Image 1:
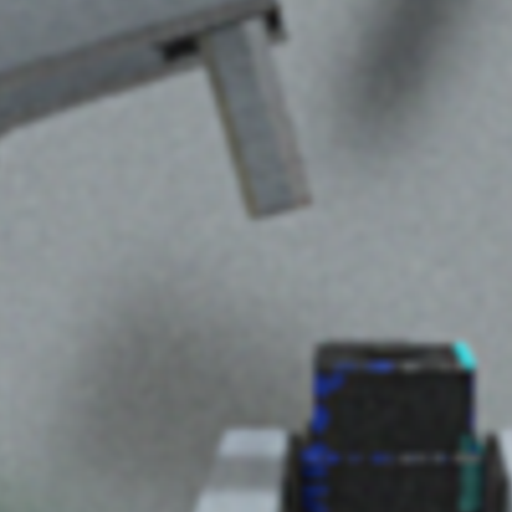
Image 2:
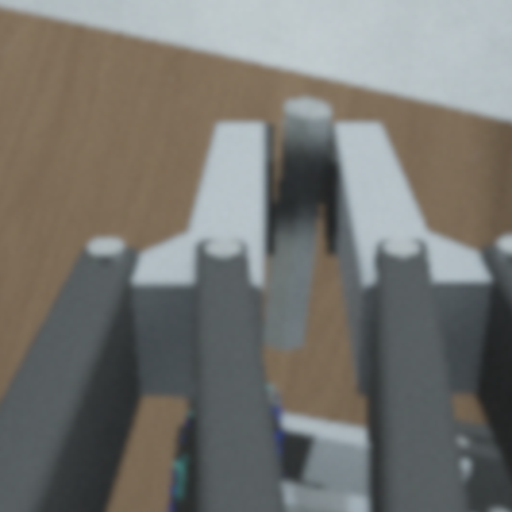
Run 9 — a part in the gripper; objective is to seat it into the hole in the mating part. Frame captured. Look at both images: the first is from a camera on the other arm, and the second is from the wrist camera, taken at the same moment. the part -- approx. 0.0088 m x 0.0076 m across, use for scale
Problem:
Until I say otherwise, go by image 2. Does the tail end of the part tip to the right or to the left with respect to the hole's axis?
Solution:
Left

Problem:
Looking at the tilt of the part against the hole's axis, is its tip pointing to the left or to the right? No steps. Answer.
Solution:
Right

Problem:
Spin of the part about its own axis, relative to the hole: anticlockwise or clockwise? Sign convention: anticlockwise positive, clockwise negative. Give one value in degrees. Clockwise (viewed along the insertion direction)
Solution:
-2

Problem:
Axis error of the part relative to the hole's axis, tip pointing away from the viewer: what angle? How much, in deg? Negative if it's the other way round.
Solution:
16

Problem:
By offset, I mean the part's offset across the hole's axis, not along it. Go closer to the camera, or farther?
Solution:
Farther.
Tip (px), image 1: (282,212)
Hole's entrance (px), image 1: (392,354)
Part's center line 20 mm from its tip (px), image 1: (239,63)
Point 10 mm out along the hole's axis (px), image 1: (393,280)
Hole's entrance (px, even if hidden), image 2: (234,401)
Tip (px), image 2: (282,340)
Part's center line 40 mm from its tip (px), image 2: (303,147)
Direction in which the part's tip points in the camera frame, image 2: [-0.09, 0.93, 0.37]
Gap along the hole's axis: 19.6 mm
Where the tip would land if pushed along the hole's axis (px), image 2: (269,432)
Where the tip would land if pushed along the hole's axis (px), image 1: (282,363)
